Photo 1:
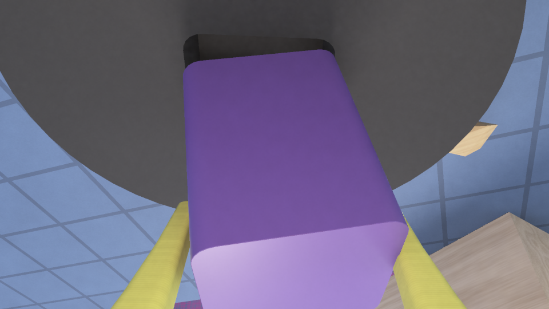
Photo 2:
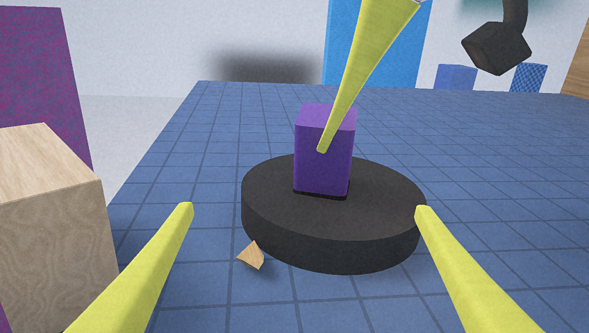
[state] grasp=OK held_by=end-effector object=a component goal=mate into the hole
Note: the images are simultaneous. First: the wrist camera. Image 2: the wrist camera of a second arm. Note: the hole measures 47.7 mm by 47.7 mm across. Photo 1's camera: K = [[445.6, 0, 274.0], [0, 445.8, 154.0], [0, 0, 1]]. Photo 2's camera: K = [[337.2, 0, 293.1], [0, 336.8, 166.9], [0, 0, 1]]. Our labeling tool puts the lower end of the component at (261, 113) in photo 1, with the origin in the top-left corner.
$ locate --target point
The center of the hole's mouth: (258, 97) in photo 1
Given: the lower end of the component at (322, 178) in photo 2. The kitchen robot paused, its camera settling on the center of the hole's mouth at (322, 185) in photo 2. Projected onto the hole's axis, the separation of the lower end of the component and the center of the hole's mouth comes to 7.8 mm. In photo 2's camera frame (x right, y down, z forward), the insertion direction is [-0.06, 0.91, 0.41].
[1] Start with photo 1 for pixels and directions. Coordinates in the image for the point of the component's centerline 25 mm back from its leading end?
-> (274, 170)
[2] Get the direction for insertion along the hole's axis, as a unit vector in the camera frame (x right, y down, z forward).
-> [0.00, -0.73, 0.68]
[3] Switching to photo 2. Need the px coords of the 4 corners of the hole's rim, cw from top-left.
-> (302, 171), (350, 178), (346, 202), (291, 193)
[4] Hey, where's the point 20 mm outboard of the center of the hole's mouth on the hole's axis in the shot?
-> (324, 165)
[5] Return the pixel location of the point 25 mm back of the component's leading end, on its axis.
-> (324, 154)
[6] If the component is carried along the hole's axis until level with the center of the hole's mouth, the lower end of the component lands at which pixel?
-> (321, 185)
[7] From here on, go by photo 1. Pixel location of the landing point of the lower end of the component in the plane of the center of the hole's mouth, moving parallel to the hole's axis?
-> (262, 98)
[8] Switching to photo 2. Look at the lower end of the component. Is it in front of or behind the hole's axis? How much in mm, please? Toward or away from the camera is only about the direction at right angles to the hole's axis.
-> 1 mm in front
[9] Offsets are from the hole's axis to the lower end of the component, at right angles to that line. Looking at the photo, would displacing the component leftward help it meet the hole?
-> No
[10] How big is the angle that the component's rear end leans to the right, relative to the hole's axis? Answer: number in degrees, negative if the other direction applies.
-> -1
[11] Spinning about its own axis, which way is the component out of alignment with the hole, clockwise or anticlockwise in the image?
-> It's out anticlockwise.
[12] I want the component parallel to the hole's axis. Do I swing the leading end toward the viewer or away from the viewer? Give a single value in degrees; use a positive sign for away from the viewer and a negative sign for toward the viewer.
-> -10
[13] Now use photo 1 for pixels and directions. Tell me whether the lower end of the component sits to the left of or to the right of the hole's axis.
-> Right
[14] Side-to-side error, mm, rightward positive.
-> 1 mm
